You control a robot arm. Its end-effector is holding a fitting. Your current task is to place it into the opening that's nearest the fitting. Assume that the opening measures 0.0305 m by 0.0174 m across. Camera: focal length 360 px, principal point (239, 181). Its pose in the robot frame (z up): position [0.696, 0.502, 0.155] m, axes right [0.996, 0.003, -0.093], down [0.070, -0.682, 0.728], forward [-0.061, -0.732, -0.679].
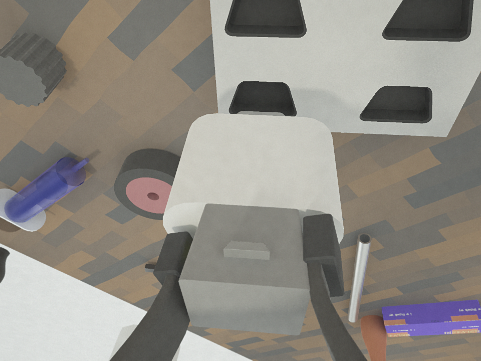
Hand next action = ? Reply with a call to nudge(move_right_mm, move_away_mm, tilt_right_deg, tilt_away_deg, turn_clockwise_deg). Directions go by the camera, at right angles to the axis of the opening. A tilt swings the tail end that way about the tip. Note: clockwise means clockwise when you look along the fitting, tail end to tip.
nudge(0.0, 0.0, 0, 0, 0)
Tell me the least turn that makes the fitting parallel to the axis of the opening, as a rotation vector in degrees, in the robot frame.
[0, 0, 0]
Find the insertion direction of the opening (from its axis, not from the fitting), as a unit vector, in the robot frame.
[0.00, 0.00, -1.00]
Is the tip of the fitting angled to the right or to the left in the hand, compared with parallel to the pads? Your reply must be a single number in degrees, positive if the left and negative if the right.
0
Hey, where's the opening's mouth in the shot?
(262, 100)
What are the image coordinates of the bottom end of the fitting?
(260, 127)
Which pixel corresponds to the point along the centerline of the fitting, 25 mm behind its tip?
(256, 169)
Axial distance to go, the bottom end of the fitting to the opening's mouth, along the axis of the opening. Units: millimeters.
20.2 mm
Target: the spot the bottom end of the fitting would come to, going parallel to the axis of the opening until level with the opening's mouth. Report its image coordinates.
(262, 100)
